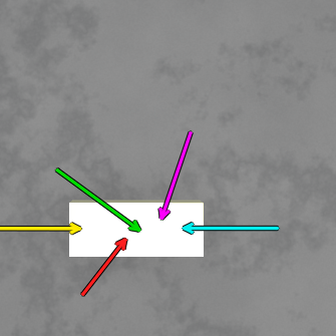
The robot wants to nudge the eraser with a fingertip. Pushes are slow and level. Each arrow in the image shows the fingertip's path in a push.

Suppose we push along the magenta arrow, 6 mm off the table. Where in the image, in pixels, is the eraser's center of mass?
(136, 227)

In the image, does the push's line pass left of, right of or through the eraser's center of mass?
Right of it

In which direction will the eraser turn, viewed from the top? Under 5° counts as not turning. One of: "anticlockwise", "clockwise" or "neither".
clockwise
